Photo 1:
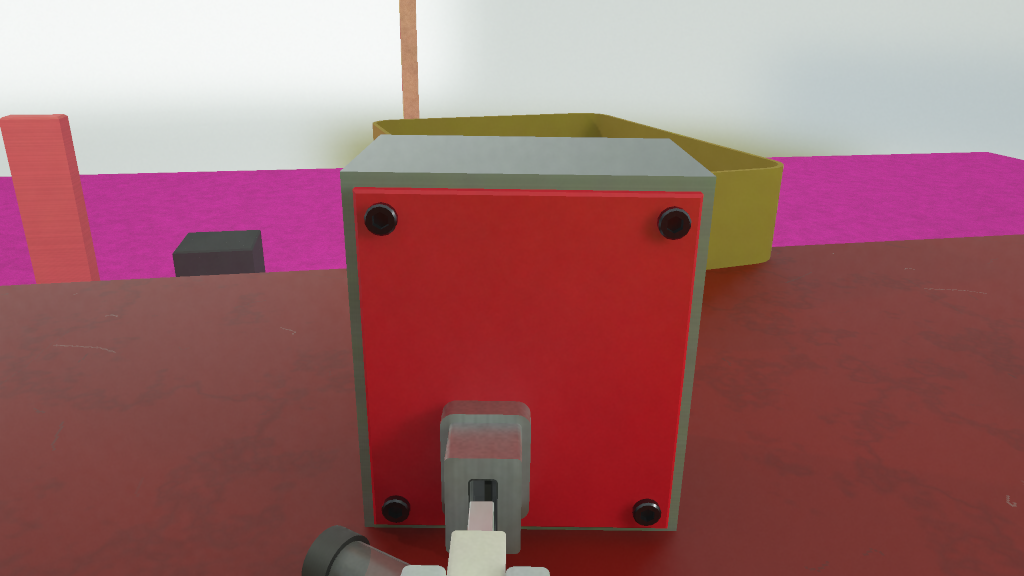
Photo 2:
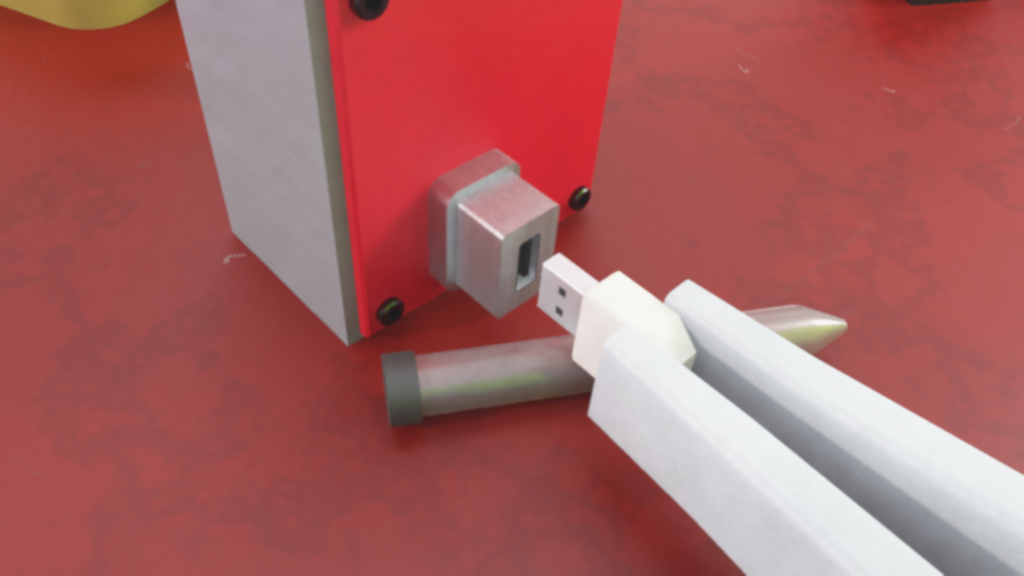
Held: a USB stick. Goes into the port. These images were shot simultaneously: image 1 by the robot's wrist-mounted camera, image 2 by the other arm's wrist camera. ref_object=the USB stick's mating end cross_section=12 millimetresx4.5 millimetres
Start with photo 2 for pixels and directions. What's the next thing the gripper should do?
It's lined up and straight, so slide it straight in.
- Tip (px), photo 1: (481,526)
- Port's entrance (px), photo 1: (483,507)
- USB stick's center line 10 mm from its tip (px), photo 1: (479,564)
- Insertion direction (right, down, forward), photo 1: [0.00, -0.35, 0.94]
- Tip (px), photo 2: (547,279)
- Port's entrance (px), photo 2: (527,263)
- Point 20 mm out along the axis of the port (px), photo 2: (603,321)
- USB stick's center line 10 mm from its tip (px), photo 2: (585,309)
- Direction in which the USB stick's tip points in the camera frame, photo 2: [-0.69, -0.55, 0.47]
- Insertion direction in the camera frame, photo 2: [-0.69, -0.55, 0.47]
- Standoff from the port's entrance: 5.6 mm
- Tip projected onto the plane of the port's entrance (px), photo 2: (527,264)
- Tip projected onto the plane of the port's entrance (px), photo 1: (483,508)
